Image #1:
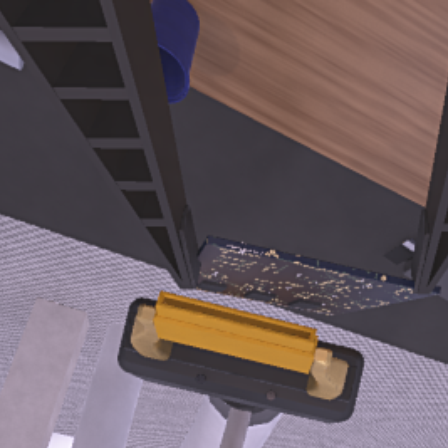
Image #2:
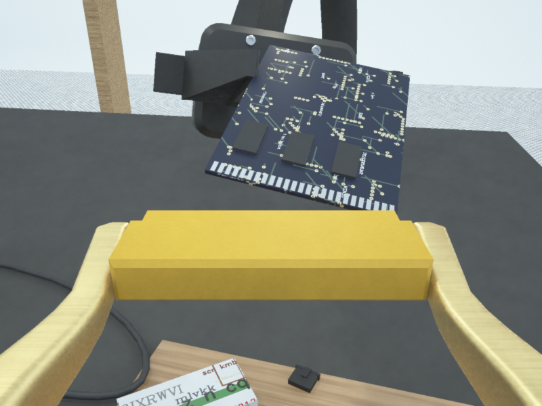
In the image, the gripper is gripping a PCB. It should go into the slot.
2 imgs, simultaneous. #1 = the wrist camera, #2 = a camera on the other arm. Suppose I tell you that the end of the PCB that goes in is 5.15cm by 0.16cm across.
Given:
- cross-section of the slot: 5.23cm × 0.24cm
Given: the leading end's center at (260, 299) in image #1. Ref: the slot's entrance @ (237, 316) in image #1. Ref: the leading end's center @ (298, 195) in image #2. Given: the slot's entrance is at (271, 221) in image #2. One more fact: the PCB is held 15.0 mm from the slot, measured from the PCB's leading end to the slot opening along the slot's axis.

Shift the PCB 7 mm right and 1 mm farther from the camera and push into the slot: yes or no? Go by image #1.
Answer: No. That move goes the wrong way. Swing the PCB's back end 11° left and 23° farther from the camera, pivoting on its leading end. Turn it 8° clockwise, as seen from its back end. Shift the PCB 7 mm left and 1 mm farther from the camera. Then slide it straight in.
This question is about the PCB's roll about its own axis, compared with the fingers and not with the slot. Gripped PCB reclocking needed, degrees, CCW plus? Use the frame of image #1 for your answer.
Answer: +7°
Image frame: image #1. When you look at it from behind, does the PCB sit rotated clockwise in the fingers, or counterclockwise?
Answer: clockwise
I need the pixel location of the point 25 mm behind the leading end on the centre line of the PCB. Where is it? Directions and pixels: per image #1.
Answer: (279, 290)
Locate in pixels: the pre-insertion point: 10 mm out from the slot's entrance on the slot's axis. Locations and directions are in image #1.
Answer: (238, 302)
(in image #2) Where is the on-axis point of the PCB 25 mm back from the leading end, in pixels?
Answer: (315, 136)
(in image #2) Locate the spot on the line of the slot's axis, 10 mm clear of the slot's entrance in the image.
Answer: (271, 202)
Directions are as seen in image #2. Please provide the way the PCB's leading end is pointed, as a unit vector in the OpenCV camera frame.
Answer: [-0.25, 0.71, -0.66]
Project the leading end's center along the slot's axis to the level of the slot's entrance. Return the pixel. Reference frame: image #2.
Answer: (301, 222)
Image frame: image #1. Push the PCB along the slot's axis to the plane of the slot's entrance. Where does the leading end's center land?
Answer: (257, 321)
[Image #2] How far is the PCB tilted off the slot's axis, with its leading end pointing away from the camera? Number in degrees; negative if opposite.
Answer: 20
